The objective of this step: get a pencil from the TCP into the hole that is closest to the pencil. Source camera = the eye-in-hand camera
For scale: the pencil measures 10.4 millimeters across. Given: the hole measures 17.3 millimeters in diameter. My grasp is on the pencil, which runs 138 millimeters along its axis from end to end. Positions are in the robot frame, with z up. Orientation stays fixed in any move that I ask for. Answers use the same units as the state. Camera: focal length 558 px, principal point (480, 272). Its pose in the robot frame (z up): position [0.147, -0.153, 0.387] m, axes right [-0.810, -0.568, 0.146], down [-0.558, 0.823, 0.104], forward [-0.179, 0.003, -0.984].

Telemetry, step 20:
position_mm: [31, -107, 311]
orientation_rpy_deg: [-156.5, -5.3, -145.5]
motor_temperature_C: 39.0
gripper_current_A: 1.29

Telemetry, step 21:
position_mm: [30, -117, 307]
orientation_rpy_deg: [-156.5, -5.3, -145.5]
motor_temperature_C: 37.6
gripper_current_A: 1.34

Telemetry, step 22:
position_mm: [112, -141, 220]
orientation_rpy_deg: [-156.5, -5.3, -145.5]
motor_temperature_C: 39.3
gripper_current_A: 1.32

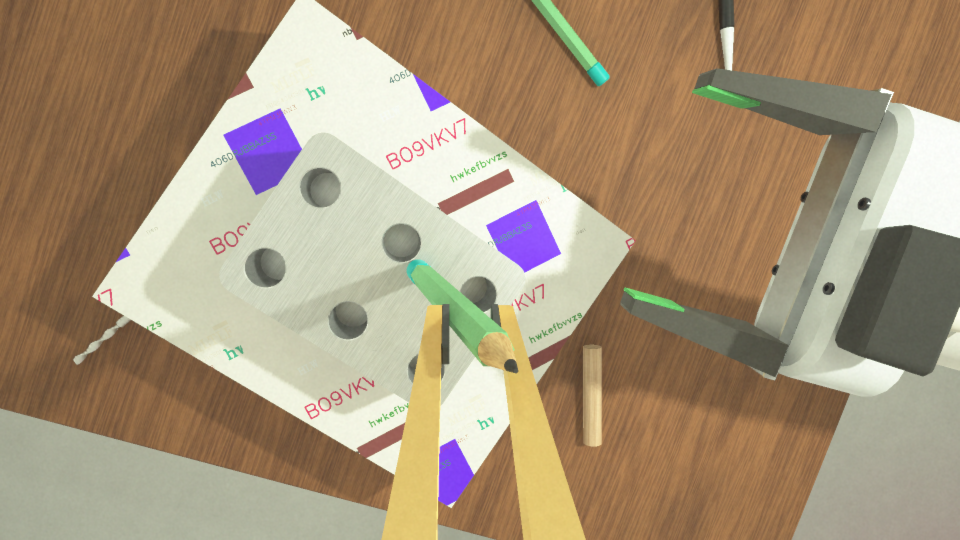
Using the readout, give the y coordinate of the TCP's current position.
-141 mm
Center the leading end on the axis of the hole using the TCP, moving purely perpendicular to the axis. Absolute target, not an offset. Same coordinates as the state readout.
[125, -147, 220]
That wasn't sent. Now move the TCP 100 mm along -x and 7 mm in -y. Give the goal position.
[12, -148, 220]
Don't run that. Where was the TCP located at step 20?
[31, -107, 311]
